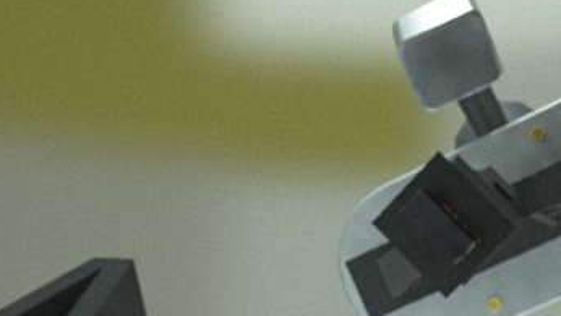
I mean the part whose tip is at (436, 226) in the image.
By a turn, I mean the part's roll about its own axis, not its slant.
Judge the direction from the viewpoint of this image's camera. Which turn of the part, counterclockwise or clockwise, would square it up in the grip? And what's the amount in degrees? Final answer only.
Clockwise, 21°
